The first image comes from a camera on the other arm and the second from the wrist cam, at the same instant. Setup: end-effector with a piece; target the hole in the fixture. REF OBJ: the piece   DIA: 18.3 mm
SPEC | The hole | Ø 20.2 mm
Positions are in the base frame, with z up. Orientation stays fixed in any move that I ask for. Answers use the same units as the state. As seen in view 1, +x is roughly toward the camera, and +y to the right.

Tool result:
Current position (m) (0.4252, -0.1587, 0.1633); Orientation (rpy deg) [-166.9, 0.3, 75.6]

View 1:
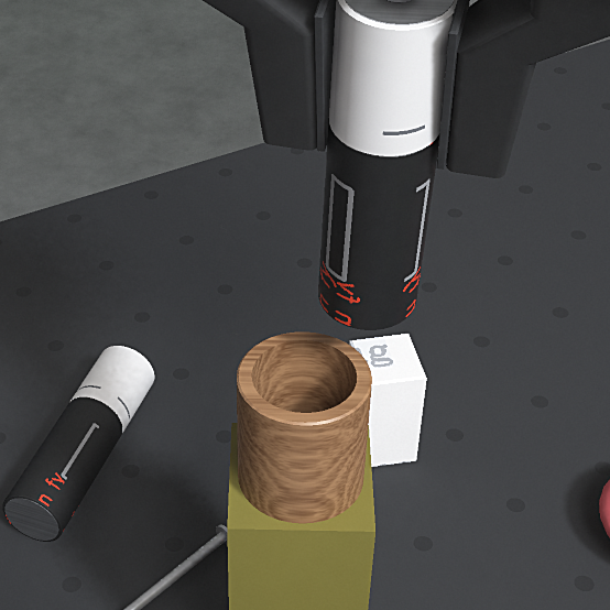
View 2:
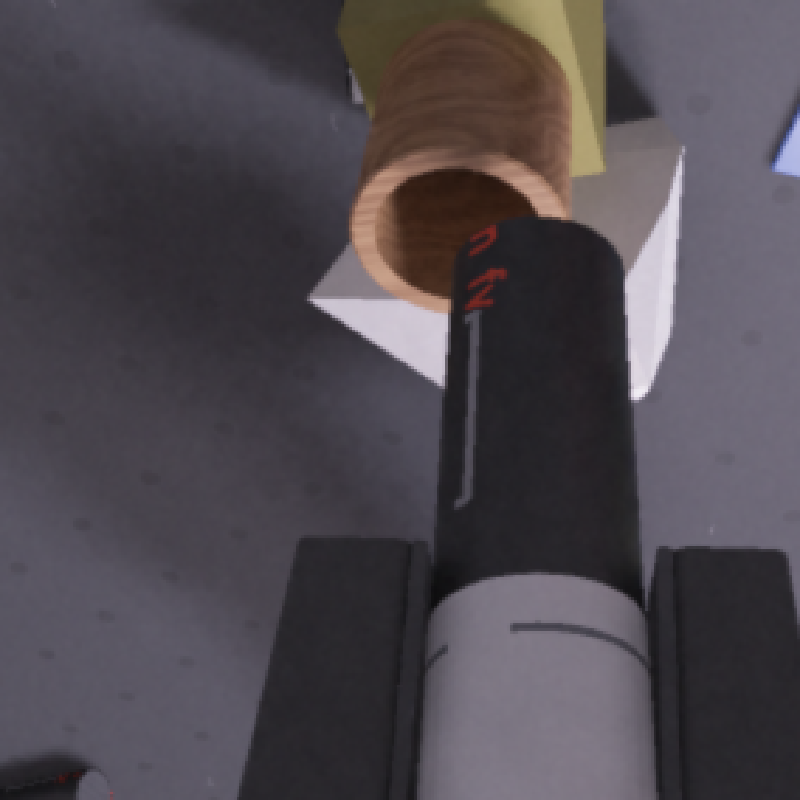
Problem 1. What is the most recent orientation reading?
[-166.9, 0.3, 75.6]
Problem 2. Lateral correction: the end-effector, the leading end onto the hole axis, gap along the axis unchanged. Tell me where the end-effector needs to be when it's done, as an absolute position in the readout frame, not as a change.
(0.4305, -0.1700, 0.1633)
